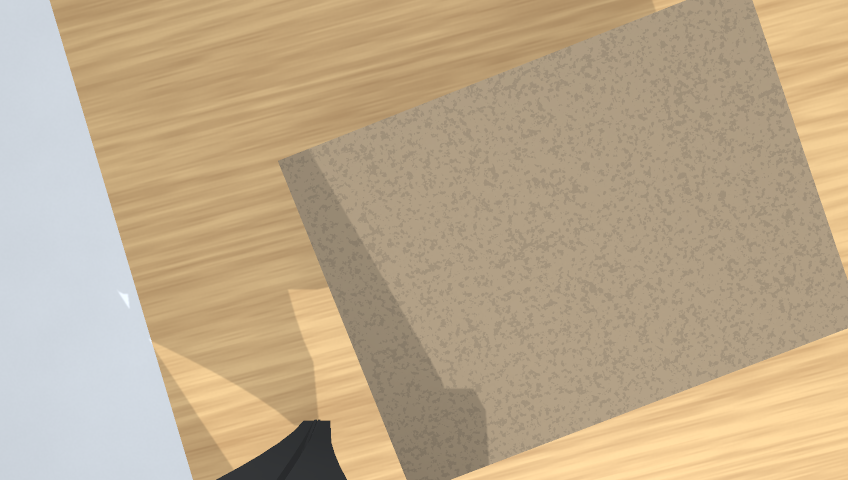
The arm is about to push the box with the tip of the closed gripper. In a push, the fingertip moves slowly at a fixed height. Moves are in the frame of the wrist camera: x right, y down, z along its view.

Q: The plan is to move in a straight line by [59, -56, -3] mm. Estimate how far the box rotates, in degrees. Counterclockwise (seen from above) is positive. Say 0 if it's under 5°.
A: 0

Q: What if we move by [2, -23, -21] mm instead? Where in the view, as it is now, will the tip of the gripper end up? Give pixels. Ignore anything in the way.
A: [309, 386]
